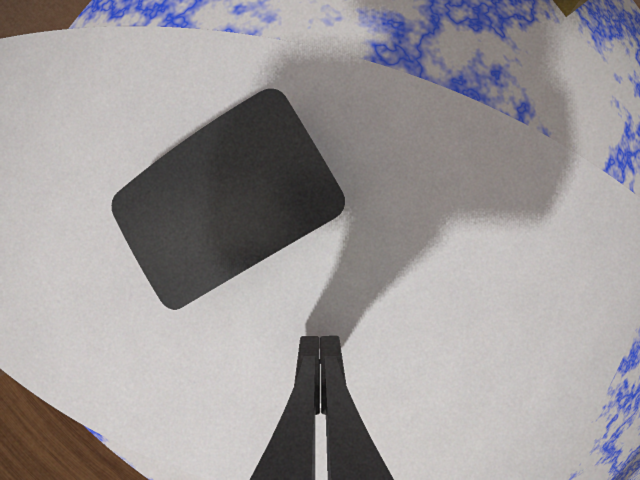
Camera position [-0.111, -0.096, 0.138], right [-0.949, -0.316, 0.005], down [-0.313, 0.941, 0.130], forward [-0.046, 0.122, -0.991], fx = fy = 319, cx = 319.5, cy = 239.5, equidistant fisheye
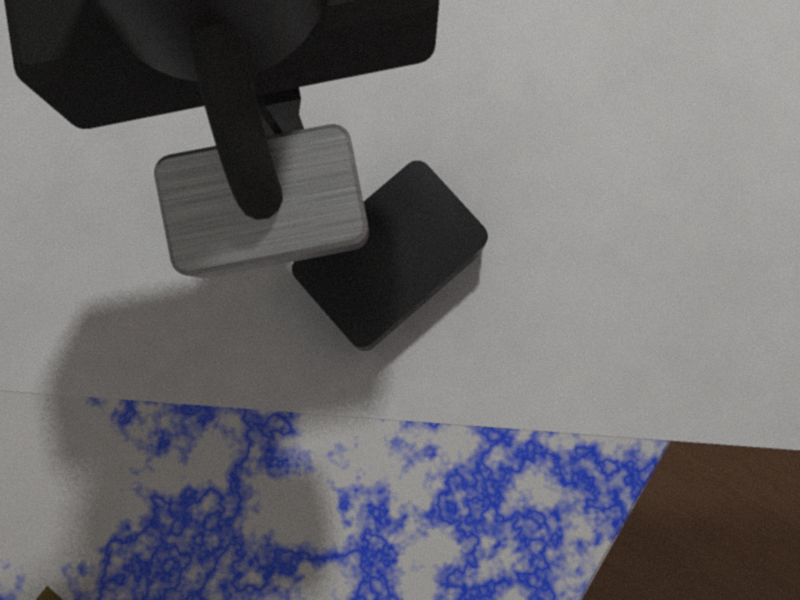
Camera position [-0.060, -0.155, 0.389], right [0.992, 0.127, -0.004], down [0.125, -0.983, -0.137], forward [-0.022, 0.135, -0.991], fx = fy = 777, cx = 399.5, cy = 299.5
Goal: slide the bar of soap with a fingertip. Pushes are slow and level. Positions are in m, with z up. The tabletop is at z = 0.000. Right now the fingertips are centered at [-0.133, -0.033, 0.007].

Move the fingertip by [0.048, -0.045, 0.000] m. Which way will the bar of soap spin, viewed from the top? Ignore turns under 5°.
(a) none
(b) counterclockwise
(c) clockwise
a

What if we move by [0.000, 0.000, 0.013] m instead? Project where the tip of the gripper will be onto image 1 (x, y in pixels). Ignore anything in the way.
[320, 364]

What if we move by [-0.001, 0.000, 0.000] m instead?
[322, 350]

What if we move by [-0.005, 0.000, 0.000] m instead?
[329, 352]
